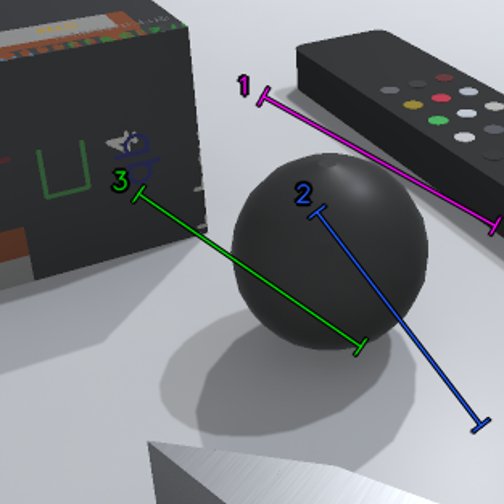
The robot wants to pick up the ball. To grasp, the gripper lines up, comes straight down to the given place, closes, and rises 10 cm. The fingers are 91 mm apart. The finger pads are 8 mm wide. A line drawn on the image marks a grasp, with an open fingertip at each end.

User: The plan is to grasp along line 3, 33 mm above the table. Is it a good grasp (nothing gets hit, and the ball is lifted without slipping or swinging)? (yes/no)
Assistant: no
